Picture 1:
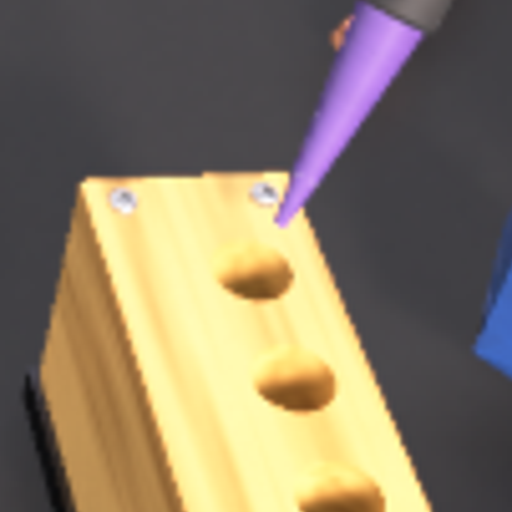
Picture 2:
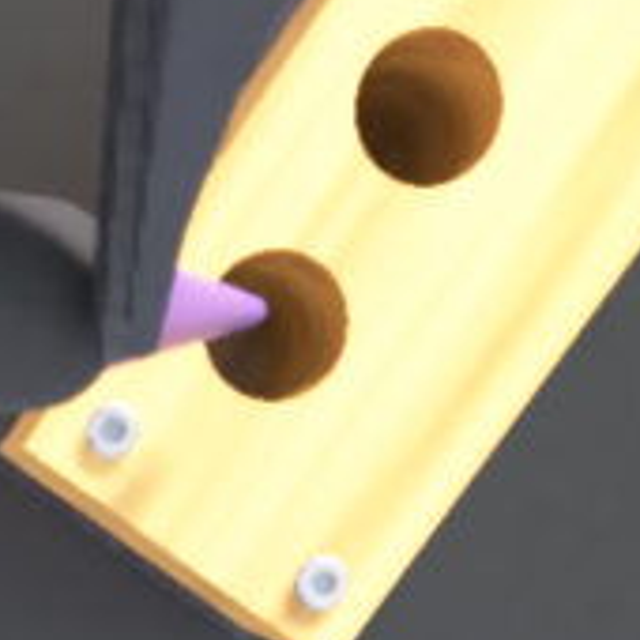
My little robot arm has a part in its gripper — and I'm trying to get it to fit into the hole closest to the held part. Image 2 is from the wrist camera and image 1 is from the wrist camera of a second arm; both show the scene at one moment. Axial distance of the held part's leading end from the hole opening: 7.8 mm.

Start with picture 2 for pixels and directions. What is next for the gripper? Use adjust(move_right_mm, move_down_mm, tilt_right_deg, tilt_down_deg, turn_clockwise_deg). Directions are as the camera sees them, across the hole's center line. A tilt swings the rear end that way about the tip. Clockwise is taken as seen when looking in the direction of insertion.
adjust(3.4, 0.6, 34, -3, 0)

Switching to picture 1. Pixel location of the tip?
(279, 225)

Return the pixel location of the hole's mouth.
(251, 270)

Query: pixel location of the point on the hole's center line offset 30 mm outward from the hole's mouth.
(293, 122)

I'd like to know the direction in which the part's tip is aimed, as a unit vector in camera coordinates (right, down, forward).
[-0.45, 0.88, 0.14]

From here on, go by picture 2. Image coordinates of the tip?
(253, 311)

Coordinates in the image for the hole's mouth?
(275, 325)

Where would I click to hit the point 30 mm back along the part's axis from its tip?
(82, 306)

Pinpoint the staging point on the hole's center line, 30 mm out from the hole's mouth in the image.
(359, 294)

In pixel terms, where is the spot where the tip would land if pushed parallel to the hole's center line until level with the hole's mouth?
(236, 318)

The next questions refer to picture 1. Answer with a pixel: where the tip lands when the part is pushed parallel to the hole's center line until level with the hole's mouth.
(268, 262)
